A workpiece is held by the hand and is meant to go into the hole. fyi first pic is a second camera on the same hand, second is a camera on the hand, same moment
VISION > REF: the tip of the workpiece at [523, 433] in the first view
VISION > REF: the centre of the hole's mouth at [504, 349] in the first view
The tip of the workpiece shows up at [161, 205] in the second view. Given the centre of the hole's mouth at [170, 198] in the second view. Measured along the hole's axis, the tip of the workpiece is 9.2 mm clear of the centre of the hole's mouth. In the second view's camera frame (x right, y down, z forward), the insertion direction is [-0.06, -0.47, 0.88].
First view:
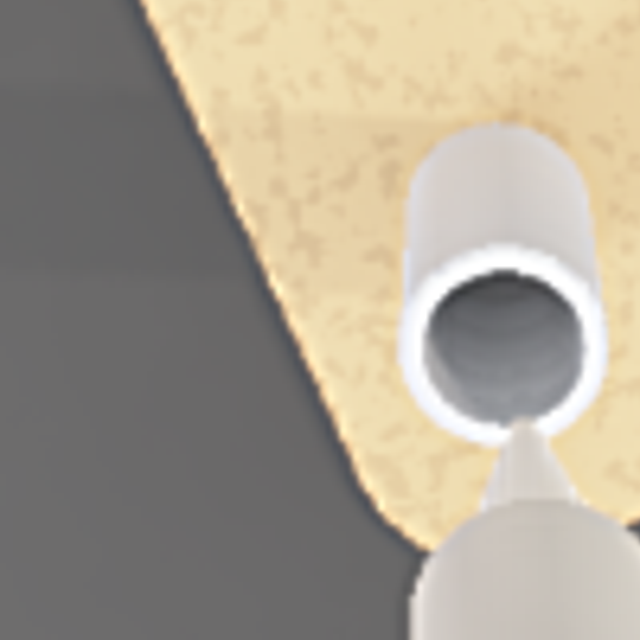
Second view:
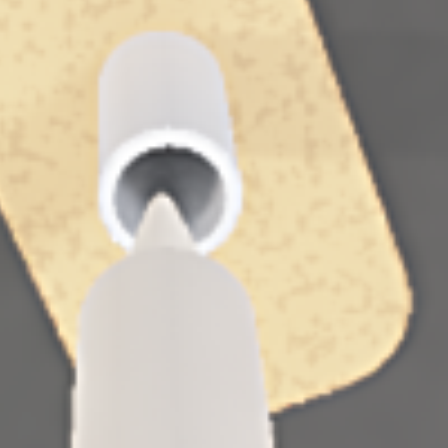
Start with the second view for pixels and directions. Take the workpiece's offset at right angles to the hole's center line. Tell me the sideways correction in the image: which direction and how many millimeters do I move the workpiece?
Right, 0.9 mm

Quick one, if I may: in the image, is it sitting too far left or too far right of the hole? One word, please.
left

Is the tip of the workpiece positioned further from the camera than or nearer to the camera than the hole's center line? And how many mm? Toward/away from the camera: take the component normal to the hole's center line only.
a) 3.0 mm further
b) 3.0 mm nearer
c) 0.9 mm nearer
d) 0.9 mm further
b

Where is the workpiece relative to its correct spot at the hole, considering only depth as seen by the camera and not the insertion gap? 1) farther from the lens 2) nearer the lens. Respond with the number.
2
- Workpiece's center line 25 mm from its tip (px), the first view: [537, 584]
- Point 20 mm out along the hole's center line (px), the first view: [509, 450]
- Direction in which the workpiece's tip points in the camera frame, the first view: [-0.07, -0.46, 0.89]
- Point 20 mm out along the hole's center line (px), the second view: [176, 277]
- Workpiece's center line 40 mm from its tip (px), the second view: [169, 384]
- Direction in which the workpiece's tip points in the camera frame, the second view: [-0.04, -0.45, 0.89]
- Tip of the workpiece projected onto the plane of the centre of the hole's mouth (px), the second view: [158, 172]
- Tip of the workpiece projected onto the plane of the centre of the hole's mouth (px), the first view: [520, 387]
